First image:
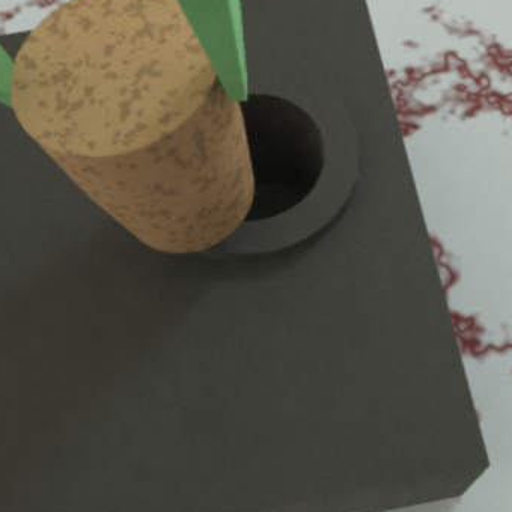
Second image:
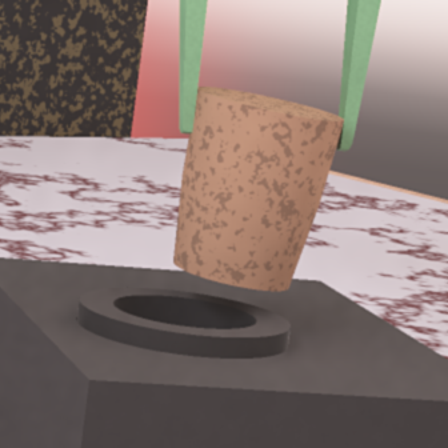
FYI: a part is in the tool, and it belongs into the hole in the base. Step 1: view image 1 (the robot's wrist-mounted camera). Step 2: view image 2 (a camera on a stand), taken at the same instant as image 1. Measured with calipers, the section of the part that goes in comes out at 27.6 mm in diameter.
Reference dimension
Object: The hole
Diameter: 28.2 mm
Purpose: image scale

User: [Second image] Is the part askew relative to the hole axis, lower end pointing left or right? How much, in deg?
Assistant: 5.1° left
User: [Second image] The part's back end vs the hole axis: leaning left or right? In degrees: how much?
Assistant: 5.1° right
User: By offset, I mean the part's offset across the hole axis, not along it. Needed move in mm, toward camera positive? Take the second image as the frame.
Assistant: 12.8 mm
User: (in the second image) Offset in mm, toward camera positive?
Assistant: -12.8 mm
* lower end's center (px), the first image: [188, 192]
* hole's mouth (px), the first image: [250, 154]
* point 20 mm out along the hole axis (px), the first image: [235, 89]
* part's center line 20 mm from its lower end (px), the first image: [150, 127]
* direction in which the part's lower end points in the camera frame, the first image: [0.12, 0.41, 0.91]
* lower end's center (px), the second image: [230, 274]
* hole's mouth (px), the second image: [184, 311]
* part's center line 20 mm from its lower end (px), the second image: [253, 177]
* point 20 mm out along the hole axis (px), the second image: [198, 210]
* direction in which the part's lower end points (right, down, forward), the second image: [-0.20, 0.95, 0.22]
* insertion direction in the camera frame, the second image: [-0.11, 0.97, 0.22]
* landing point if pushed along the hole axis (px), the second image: [226, 304]
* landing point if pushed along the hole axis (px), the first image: [194, 209]
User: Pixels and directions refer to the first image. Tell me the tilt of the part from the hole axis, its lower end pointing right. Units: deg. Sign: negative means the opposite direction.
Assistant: 4.7
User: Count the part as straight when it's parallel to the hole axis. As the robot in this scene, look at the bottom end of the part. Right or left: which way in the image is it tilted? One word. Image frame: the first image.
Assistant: right
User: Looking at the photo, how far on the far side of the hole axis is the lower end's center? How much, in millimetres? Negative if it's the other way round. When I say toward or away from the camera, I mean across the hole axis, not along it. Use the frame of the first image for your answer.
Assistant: -7.9
